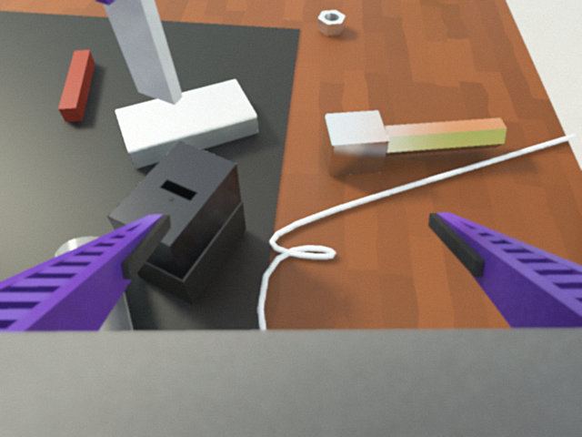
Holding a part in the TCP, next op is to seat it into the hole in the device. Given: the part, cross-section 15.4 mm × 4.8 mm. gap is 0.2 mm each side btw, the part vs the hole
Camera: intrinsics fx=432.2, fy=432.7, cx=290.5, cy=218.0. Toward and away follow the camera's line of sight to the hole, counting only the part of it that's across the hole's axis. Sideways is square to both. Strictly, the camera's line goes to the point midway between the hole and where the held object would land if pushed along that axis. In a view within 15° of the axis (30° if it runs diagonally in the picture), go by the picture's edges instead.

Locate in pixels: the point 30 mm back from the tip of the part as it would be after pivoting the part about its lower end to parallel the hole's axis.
(136, 10)

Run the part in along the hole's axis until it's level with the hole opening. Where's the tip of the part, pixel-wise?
(185, 181)

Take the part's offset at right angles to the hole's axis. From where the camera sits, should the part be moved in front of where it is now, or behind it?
in front

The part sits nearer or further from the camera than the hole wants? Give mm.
Further, 3.8 mm.

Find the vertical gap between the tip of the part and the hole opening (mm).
45.6 mm

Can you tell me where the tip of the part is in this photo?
(160, 95)

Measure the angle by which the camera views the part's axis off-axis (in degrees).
51°

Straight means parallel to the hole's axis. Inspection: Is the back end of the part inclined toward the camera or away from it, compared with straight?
The back end is inclined 3° toward the camera.

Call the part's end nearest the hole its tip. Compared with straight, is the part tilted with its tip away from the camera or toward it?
It's tilted with its tip away from the camera.

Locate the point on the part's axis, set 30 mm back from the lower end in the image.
(132, 13)

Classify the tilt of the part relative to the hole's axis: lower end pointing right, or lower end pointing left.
Right

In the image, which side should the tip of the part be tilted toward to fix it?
Left
